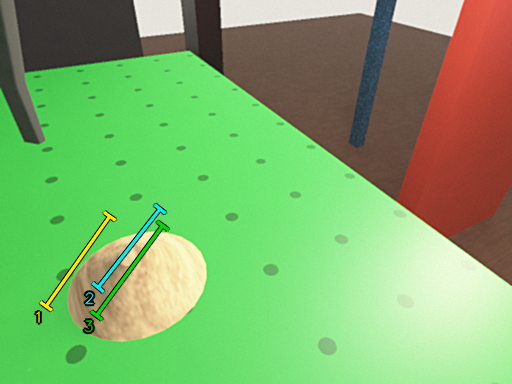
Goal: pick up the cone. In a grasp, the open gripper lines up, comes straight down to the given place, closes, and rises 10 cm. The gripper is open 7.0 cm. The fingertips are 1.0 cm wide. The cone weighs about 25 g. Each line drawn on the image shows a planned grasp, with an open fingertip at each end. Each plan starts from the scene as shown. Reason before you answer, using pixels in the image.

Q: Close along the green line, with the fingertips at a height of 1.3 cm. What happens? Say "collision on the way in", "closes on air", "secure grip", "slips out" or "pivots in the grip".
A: Open fingertips: (96, 315) and (162, 225)
Way in: clear.
The fingers overlap it by 0.8 cm from their tips.
They meet a corner or a slope.
That's too steep for friction to hold.
Answer: slips out

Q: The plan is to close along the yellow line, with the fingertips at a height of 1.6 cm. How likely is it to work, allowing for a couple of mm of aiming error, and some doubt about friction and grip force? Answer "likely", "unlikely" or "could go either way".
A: Open fingertips: (46, 306) and (109, 216)
Way in: clear.
Between the pads: nothing. They close 0.8 cm short of it.
Answer: unlikely
